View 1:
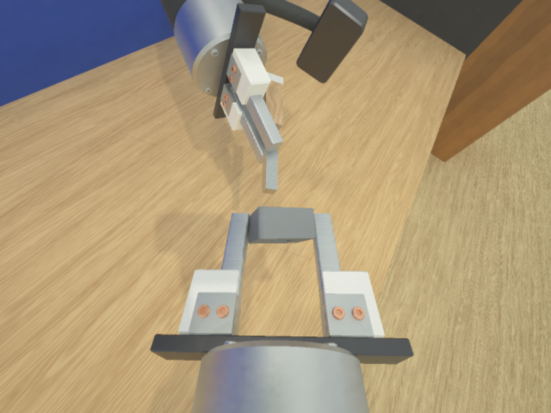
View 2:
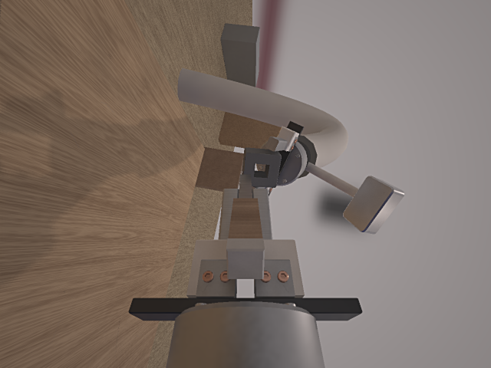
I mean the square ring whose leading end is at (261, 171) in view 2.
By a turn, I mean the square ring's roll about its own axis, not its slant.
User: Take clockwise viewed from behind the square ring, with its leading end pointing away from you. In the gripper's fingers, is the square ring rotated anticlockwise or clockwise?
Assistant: Clockwise
